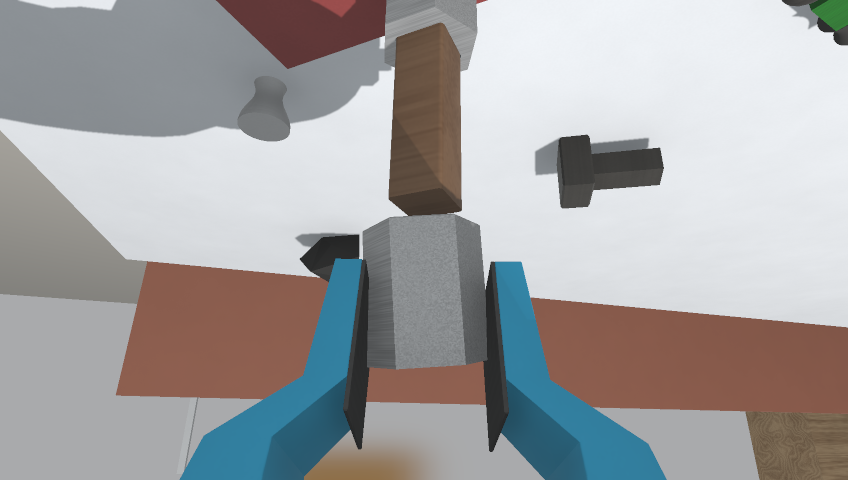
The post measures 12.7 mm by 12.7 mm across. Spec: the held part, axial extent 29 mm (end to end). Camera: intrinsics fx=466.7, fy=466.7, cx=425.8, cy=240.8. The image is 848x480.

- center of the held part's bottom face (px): (421,227)
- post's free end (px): (425,204)
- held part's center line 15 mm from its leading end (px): (425,296)
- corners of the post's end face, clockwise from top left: (386,197), (441,187), (463,211), (412,219)
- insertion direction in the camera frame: [0.02, -0.94, 0.35]
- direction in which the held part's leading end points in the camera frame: [-0.06, -0.98, 0.19]
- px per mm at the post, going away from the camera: 1.9
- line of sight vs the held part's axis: 77°
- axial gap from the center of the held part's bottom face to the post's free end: 5 mm
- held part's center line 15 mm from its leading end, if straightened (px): (419,294)
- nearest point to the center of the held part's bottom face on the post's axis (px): (425,225)
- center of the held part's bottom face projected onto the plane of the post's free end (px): (421,206)
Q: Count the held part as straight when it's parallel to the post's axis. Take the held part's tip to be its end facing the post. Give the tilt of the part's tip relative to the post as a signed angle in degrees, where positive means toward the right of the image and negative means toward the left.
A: -5°
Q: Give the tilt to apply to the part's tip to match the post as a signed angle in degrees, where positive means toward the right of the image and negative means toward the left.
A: +5°
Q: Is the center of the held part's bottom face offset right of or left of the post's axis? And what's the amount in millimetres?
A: left, 1 mm
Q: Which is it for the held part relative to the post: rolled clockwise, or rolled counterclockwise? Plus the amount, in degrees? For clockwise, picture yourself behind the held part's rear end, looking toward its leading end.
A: counterclockwise, 35°
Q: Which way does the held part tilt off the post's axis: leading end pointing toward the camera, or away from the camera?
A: toward
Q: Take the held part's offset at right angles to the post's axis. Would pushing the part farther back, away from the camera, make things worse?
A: Yes
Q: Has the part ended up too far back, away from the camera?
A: Yes
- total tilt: 10°
